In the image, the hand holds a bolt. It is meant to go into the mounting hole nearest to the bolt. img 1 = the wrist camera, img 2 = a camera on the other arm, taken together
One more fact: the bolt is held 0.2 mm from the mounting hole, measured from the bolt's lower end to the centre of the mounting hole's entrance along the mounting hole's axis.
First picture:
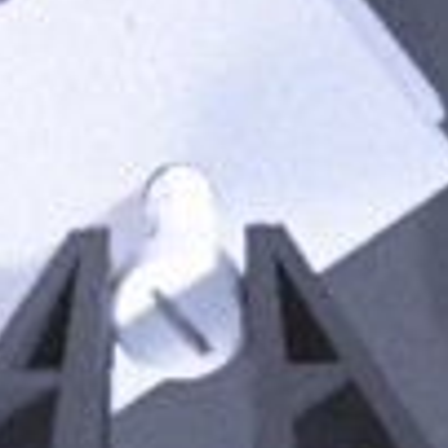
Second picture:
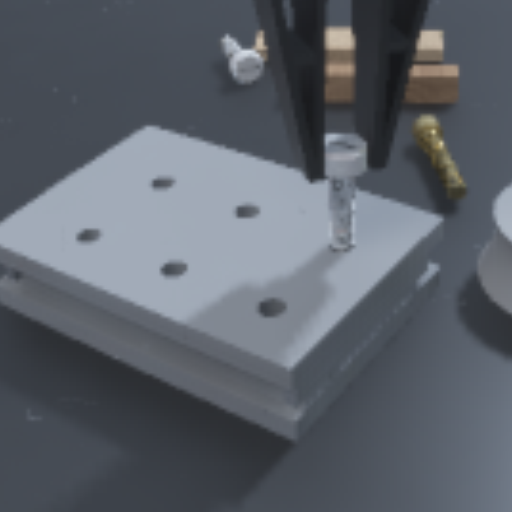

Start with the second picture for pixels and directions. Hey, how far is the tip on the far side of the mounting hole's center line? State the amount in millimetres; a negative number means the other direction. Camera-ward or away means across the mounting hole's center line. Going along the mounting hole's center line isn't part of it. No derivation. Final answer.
0.1
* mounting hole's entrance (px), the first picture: [177, 194]
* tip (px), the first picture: [179, 195]
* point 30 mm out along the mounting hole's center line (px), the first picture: [176, 340]
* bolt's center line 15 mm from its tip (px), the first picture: [179, 262]
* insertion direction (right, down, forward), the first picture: [-0.01, -0.44, 0.90]
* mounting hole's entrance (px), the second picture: [341, 244]
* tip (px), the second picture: [342, 243]
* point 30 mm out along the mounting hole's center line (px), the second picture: [340, 131]
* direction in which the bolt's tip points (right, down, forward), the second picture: [-0.06, 0.71, 0.70]
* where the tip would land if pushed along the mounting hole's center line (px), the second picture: [342, 244]
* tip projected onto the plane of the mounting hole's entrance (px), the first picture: [179, 194]
